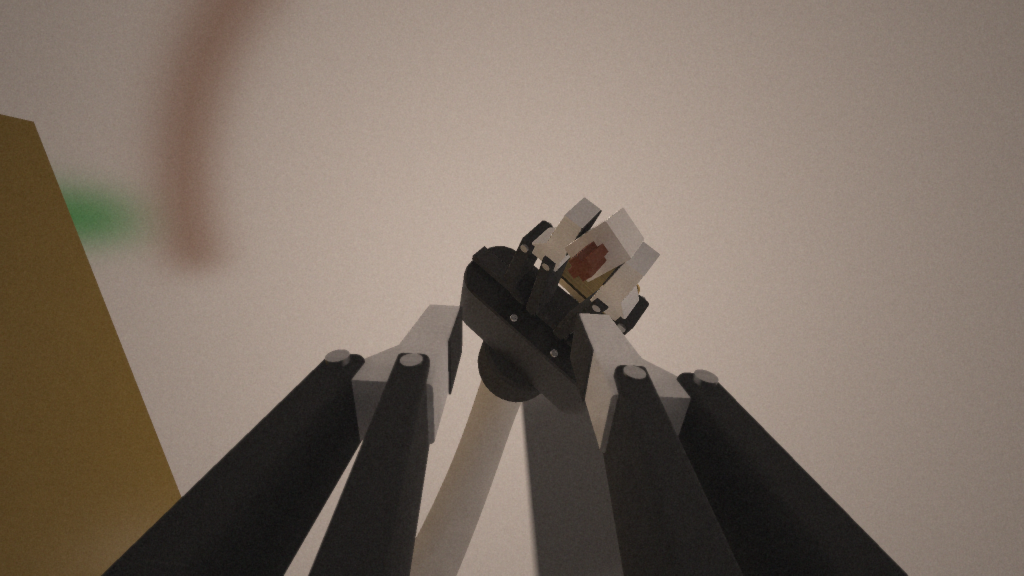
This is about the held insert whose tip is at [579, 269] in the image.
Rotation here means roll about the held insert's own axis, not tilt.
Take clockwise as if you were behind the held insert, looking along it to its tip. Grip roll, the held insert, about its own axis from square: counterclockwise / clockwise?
counterclockwise
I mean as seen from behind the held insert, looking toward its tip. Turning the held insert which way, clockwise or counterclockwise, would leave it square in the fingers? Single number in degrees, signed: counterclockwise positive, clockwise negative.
-18.9
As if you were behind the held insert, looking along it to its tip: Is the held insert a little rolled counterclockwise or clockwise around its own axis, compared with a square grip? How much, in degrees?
counterclockwise, 18.9°
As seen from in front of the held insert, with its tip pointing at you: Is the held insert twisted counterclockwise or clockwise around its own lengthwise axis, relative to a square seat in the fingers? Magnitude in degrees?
clockwise, 18.9°
